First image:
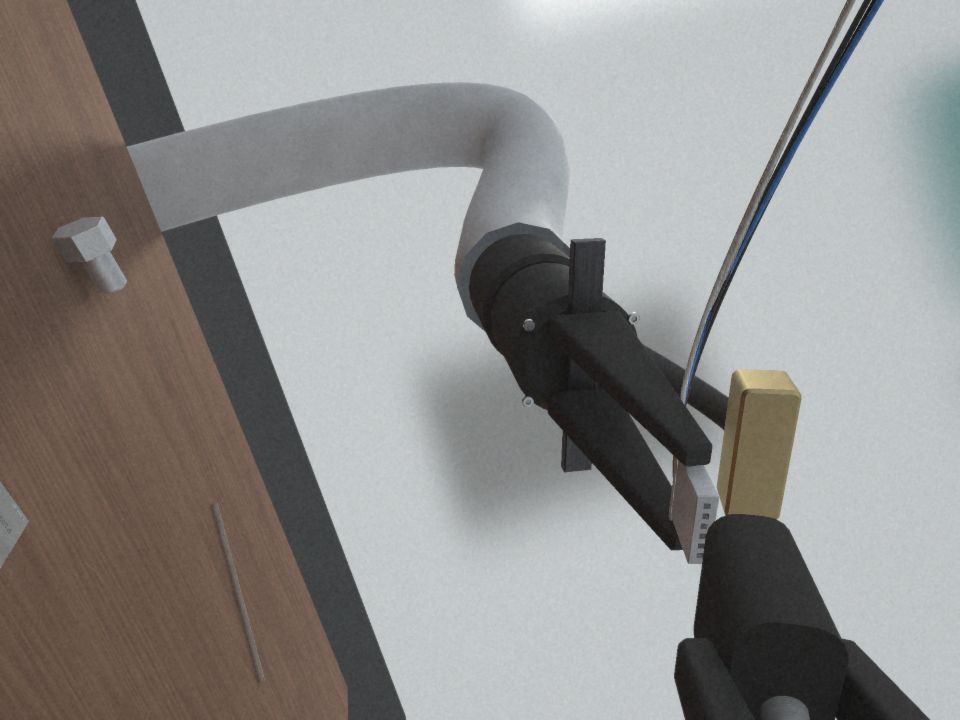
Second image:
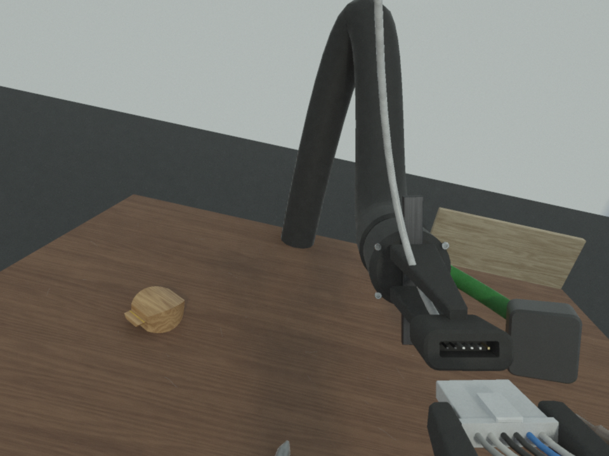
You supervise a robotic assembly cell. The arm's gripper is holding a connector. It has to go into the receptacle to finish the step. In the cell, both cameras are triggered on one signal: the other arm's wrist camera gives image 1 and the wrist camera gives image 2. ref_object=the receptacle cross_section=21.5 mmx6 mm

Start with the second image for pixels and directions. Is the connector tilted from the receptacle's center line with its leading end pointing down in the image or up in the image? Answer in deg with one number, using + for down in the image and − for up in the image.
-7.1
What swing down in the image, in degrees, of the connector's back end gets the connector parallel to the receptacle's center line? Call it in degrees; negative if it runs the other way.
-7.1
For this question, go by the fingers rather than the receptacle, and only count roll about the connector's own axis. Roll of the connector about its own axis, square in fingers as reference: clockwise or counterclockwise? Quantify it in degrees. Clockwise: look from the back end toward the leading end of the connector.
0.0°
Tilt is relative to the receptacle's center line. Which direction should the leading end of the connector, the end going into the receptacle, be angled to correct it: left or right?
right
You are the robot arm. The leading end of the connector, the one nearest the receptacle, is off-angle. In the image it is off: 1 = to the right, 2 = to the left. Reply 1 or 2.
2
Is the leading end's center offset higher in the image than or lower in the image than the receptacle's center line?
lower
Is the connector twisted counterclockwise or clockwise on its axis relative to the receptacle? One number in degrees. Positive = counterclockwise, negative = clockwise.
-0.3
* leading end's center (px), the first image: (703, 531)
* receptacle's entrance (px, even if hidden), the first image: (743, 585)
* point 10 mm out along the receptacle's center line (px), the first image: (734, 553)
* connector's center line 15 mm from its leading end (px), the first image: (688, 496)
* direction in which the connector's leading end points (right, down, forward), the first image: [-0.07, 0.38, -0.92]
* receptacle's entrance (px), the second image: (469, 349)
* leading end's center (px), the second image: (472, 388)
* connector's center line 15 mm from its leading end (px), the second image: (497, 419)
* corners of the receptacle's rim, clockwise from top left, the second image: (439, 341), (499, 341), (499, 357), (439, 357)
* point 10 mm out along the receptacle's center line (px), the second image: (479, 357)
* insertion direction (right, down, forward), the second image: [0.08, 0.02, 1.00]
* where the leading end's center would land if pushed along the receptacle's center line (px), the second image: (441, 354)
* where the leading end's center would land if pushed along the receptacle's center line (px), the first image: (727, 625)
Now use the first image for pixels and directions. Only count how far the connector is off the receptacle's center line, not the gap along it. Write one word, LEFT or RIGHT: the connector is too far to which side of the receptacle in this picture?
LEFT
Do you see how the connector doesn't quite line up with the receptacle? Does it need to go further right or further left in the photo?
It needs to go further right.
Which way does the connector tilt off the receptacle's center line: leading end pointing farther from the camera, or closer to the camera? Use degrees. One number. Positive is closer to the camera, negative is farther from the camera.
-6.0
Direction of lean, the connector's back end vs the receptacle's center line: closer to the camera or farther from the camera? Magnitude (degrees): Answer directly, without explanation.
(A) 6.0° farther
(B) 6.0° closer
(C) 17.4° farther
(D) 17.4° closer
B
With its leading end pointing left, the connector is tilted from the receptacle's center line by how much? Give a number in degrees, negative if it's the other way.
-5.5
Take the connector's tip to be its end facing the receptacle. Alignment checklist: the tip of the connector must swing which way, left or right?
left
